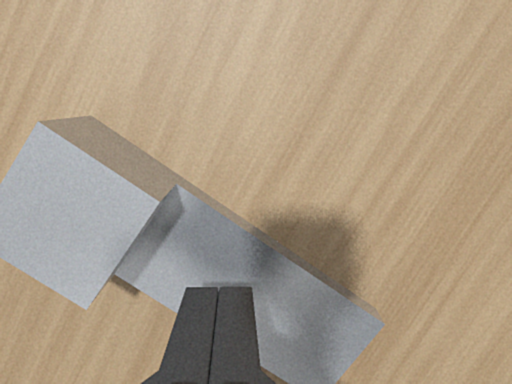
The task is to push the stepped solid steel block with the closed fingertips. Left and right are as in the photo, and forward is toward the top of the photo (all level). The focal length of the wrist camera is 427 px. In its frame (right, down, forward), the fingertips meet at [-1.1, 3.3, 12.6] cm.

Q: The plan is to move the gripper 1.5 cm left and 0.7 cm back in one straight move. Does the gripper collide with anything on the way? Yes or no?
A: No
